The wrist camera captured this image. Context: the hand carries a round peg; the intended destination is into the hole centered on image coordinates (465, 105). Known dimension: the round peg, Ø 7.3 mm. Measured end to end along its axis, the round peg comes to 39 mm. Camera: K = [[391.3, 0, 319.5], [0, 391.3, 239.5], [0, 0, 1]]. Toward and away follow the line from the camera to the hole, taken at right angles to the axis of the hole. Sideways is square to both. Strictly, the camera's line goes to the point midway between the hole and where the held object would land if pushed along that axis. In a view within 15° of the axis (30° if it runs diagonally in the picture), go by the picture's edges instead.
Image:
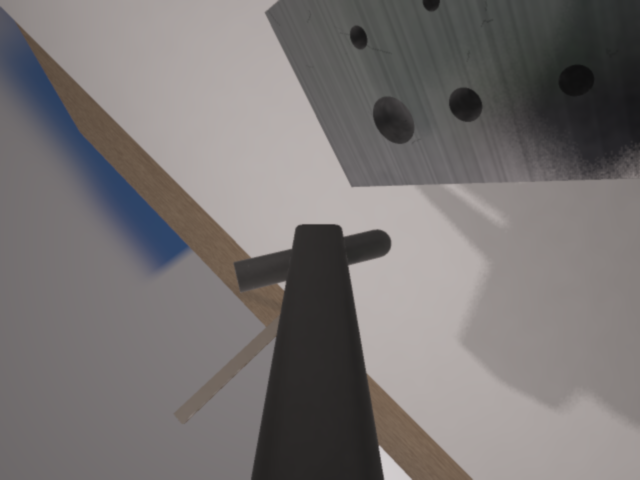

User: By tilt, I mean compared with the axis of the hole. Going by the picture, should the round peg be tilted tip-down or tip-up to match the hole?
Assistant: tip-up
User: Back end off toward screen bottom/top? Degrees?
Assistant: Toward screen top, 28°
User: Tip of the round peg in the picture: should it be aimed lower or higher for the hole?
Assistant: higher
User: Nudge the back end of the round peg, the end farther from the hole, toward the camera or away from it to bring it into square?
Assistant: Toward the camera
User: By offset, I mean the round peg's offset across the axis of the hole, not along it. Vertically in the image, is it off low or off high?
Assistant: Low
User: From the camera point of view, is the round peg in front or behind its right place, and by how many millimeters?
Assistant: Behind, 25.8 mm
